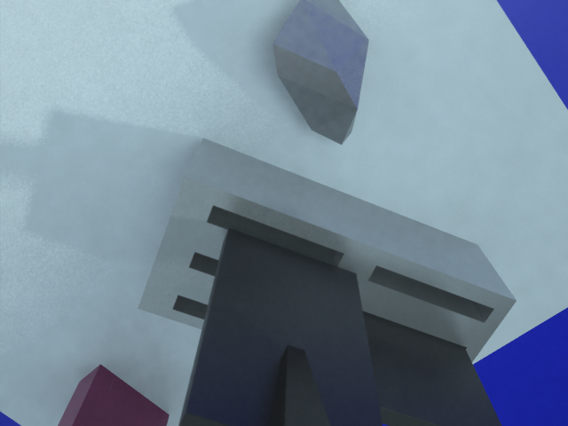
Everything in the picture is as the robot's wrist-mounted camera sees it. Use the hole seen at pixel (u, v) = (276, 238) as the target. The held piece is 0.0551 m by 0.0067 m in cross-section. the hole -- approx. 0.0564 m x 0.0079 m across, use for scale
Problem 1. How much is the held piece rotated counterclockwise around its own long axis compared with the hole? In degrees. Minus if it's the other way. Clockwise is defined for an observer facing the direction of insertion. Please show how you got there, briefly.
Across its leading end, its midline runs from [226, 234] to [352, 279]
Matched to the hole, that would run from [226, 233] to [352, 279]
So it's rolled about 0°
Final answer: 0
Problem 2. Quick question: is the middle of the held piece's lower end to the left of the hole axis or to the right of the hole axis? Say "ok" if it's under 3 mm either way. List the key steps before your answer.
Leading end at [290, 257], hole at [276, 238]
Gap along the axis ≈ 2.3 mm
Pushed straight in, it lands at [290, 254]
Its miss has a component of 14.3 px right
Scale that way ≈ 2.48 px/mm
Offset = 14.3 / 2.48 = 5.8 mm
Final answer: right
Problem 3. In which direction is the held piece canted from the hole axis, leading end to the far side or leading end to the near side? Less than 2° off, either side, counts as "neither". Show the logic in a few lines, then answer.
Leading end at [290, 257]
30 mm back along its center line: [289, 303]
If it were straight, that would be at [291, 300]
The difference has a component of 3.4 px to the far side
At about 2.37 px/mm, that's 3.4 / 2.37 = 1.4 mm
Its tail end leans asin(1.4 / 30) = 3° that way, so its leading end points to the near side
Final answer: near side
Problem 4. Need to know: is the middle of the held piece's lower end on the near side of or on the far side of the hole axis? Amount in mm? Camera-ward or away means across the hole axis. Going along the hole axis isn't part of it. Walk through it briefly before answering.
Leading end at [290, 257], hole at [276, 238]
Gap along the axis ≈ 2.3 mm
Pushed straight in, it lands at [290, 254]
Its miss has a component of 16.4 px to the far side
Scale that way ≈ 2.18 px/mm
Offset = 16.4 / 2.18 = 7.5 mm
Final answer: far side, 7.5 mm
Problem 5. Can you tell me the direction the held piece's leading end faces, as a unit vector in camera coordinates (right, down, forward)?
[0.02, -0.47, 0.88]
